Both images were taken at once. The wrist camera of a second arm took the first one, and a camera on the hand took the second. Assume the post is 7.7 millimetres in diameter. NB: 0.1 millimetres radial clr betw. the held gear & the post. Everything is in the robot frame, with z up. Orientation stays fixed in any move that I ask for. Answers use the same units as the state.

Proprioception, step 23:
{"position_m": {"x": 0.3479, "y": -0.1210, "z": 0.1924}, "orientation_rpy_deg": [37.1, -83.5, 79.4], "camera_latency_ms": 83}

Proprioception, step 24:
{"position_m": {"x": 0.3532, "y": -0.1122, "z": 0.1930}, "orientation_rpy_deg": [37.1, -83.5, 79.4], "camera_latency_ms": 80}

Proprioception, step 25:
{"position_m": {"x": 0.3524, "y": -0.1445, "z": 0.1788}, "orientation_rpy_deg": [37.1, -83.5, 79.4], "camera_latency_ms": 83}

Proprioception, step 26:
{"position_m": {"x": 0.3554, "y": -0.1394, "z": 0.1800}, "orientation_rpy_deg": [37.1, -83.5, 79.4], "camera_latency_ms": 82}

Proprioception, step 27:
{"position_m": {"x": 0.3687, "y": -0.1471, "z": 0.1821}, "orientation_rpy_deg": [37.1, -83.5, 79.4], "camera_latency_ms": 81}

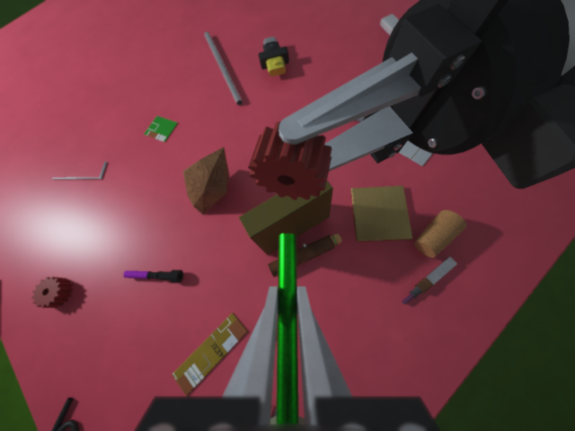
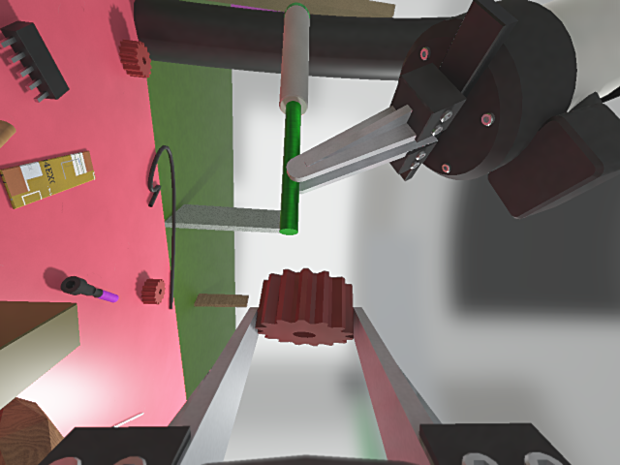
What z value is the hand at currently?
0.1821 m

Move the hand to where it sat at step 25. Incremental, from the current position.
{"x": -0.0163, "y": 0.0026, "z": -0.0033}

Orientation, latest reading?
[37.1, -83.5, 79.4]
